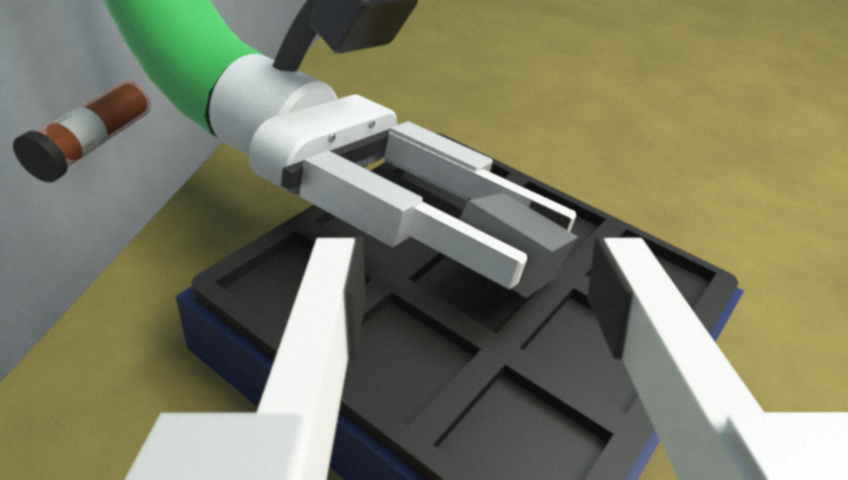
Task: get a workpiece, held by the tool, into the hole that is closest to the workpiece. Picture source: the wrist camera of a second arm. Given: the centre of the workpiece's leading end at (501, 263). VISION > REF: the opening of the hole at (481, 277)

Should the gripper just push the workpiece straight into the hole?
Not yet. Tilt the workpiece's upper end 14° left and 21° closer to the camera, pivoting on its lower end. Turn it 3° clockwise, as seen from its upper end. Shift the workpiece 8.5 mm left. Then slide it straight in.
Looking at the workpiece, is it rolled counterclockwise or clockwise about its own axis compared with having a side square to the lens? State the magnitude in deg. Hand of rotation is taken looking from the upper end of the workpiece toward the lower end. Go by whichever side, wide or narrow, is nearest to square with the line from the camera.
clockwise, 13°
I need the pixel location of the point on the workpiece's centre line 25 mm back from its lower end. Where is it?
(525, 220)
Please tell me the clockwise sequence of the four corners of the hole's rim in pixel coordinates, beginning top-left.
(407, 278), (468, 229), (552, 275), (496, 333)
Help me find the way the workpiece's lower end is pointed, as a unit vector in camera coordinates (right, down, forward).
[-0.41, 0.85, 0.35]
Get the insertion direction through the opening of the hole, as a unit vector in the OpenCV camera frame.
[-0.09, 0.76, 0.65]
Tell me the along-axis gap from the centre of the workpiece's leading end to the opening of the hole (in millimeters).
11.6 mm
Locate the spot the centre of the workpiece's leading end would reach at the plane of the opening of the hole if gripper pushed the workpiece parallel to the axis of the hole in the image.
(497, 280)
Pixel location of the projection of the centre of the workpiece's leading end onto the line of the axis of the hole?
(484, 260)
